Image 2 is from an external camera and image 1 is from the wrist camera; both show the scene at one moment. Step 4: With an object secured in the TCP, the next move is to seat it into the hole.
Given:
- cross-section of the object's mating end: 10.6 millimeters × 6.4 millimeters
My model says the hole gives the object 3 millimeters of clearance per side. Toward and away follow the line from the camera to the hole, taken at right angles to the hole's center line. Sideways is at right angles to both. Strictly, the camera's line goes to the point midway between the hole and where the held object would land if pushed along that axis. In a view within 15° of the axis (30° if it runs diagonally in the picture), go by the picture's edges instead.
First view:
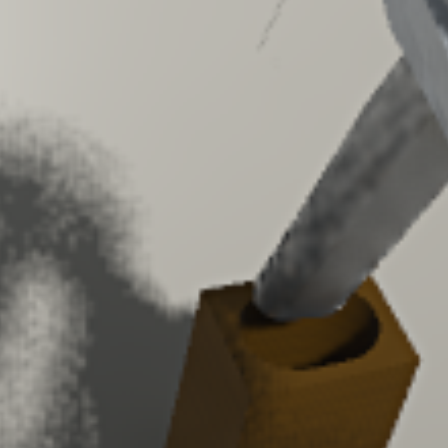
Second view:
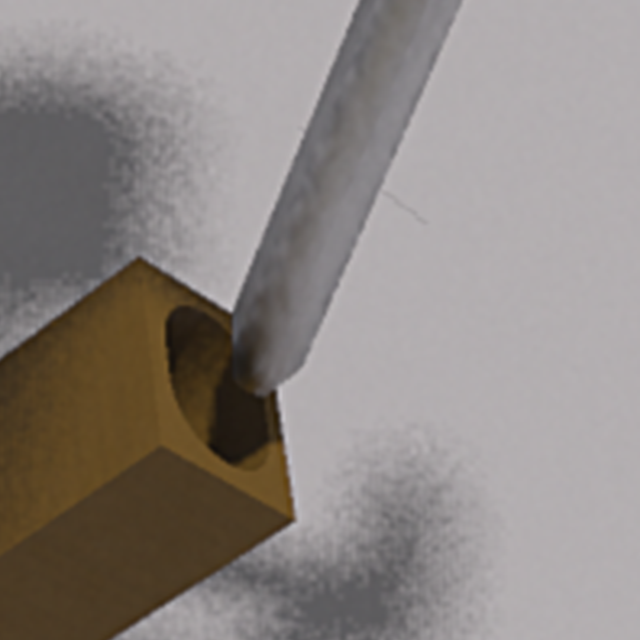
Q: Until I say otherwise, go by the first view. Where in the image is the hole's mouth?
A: (310, 325)

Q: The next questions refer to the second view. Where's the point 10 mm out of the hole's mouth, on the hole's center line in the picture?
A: (303, 327)

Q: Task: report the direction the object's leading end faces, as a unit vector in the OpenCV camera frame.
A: [-0.27, 0.73, 0.63]

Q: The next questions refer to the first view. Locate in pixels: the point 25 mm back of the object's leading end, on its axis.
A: (340, 238)

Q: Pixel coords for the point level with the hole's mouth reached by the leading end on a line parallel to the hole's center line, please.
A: (289, 313)

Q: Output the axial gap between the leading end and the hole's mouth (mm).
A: 2

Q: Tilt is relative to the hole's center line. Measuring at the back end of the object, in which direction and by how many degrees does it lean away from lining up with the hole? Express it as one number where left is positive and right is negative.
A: -6.9°

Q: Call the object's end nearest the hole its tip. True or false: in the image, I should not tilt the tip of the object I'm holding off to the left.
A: True

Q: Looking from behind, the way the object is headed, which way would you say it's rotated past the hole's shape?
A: Clockwise.

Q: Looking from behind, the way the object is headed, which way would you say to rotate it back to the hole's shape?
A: Counterclockwise.

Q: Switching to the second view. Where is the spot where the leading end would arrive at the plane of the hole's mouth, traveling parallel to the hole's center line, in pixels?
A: (233, 383)

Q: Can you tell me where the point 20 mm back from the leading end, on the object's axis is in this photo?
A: (331, 187)

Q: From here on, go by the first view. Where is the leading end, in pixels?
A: (293, 299)

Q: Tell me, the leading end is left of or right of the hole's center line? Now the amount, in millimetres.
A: 3 mm left

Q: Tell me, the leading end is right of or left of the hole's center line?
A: left

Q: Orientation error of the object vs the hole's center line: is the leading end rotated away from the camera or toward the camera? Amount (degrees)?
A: 27.8 degrees away

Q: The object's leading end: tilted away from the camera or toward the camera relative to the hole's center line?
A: away

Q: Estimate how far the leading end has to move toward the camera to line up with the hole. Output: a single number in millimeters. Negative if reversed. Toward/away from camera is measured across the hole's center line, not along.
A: 1

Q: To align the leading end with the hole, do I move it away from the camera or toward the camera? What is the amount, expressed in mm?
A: 1 mm toward

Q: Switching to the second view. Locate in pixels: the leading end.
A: (253, 370)

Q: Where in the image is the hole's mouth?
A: (217, 387)

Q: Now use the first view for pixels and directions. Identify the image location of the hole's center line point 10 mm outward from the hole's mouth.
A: (327, 265)

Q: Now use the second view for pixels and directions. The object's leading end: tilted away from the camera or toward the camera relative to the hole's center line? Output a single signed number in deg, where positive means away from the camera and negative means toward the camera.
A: 12.7
